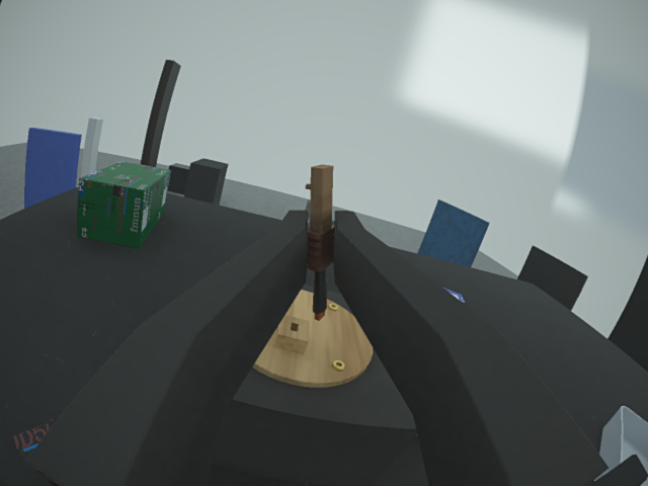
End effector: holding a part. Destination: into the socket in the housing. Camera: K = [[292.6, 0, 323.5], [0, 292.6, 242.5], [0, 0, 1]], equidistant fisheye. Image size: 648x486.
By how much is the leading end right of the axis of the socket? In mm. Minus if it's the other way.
+9
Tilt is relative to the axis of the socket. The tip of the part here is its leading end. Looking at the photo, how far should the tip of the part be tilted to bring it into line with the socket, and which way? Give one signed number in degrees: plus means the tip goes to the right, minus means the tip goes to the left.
-15°
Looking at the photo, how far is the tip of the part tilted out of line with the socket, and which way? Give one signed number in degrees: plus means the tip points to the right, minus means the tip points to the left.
15°
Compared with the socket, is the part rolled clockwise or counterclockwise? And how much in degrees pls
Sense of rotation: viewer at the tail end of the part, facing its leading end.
Hard to tell from this view: somewhere between 55° clockwise and 21° clockwise. I'd look again from closer, or from another side.
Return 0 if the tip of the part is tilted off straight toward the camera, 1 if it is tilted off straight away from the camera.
1
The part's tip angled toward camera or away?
away
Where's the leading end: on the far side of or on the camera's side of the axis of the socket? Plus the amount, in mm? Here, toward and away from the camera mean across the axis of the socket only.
far side, 6 mm
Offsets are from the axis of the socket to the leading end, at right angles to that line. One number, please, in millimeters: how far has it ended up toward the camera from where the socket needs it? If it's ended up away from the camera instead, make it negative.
-6 mm
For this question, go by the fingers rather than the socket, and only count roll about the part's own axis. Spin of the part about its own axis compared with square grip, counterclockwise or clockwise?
clockwise
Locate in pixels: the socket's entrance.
(294,327)
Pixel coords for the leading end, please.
(319,317)
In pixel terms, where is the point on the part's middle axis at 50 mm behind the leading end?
(321,213)
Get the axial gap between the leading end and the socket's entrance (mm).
6 mm
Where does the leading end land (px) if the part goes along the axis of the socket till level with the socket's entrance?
(316,327)
